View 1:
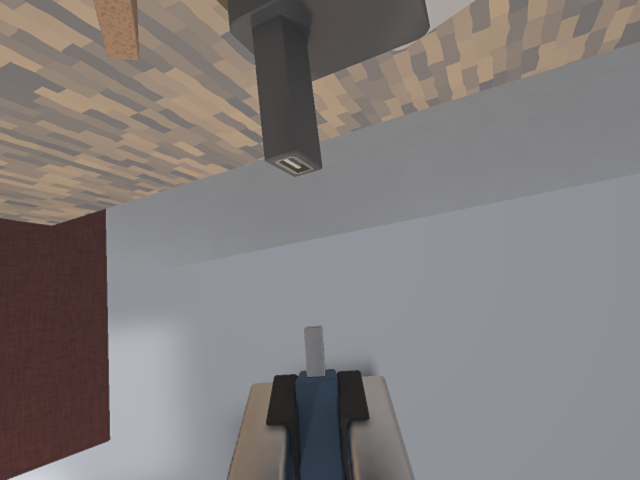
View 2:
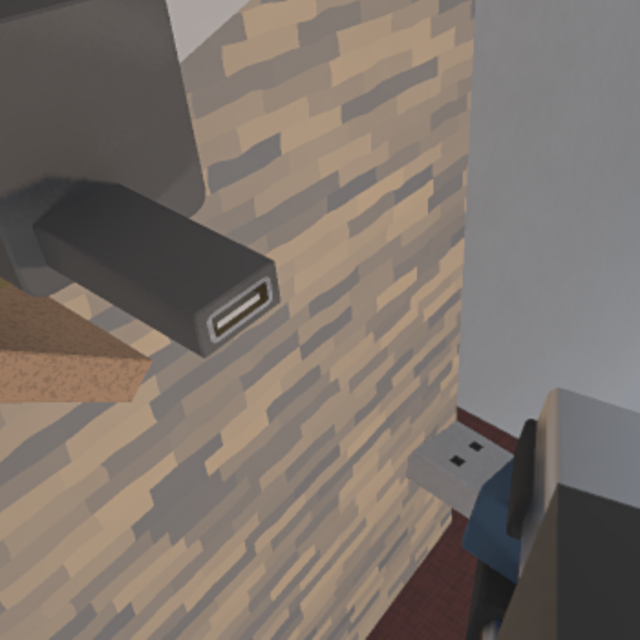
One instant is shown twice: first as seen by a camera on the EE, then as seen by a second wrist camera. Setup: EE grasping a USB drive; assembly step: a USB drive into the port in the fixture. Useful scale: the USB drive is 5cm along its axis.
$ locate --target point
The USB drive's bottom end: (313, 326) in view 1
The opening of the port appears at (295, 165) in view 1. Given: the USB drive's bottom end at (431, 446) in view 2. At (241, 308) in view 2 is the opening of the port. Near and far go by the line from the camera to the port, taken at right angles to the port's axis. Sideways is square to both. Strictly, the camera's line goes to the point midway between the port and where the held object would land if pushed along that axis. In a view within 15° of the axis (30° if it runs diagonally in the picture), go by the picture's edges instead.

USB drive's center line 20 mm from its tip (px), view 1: (319, 406)
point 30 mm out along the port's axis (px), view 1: (305, 261)
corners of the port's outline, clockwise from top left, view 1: (277, 161), (292, 157), (311, 169), (297, 172)
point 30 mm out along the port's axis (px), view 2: (370, 378)
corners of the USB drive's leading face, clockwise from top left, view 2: (412, 450), (456, 419), (448, 443), (403, 476)
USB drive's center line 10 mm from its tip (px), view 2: (486, 481)
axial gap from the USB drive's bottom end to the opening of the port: 48.4 mm
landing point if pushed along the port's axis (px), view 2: (201, 317)
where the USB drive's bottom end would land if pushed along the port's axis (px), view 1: (294, 154)

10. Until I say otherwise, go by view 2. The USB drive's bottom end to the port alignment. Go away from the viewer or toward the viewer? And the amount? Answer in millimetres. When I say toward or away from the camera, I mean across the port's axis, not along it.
7.6 mm away

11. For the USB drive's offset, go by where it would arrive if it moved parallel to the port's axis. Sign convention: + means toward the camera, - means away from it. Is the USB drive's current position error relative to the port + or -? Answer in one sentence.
The error is +.

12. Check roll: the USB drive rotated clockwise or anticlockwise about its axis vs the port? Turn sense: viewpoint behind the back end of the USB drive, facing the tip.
clockwise

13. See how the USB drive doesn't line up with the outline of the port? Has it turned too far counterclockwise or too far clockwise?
clockwise

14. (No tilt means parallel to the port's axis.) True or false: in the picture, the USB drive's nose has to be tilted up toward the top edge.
False

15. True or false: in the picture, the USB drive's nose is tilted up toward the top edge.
True
